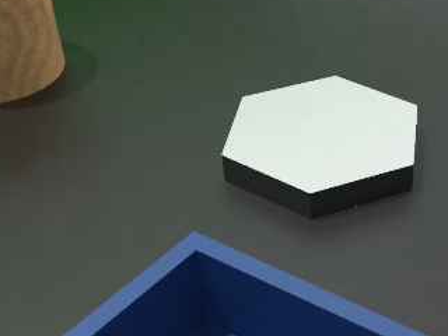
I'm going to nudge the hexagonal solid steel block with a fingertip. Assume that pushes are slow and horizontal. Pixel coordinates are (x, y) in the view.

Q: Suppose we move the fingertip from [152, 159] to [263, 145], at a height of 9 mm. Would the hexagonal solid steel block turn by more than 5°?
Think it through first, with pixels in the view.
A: In the view, it goes mostly right.
The center of mass is at [324, 142]. Projected to the push's height, it's at [324, 137].
The push's line passes through the center of mass.
Pushing right, through the center of mass, slides it with almost no turn.
Answer: No
